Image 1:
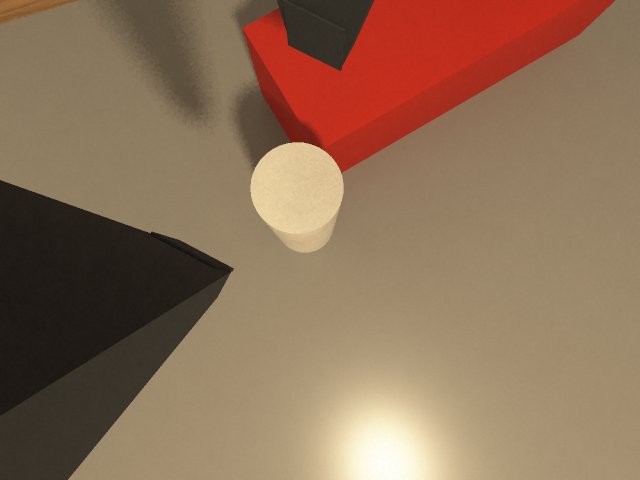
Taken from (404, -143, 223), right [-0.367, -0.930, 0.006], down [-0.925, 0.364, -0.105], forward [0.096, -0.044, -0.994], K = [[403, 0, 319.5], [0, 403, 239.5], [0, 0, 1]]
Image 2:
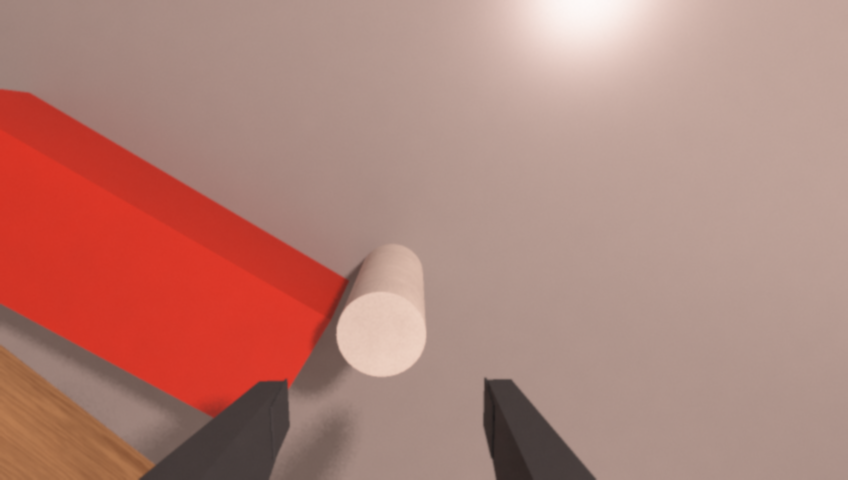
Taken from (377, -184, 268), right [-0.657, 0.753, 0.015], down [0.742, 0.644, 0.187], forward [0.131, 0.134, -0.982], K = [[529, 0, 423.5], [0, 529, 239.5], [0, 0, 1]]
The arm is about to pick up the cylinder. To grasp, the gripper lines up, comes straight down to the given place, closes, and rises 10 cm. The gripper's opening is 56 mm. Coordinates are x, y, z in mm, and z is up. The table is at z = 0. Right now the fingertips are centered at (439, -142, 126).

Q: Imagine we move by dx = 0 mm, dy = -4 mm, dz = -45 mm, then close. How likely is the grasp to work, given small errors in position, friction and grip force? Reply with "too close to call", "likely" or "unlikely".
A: likely

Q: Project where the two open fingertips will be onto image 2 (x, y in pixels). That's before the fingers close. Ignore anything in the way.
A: (309, 336) and (459, 335)

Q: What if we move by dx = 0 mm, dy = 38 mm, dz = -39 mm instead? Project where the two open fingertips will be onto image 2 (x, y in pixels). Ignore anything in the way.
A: (394, 413) and (546, 412)

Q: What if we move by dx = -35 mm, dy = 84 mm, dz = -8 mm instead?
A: (573, 474) and (750, 472)

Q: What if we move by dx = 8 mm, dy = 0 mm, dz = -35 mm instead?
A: (297, 371) and (455, 370)
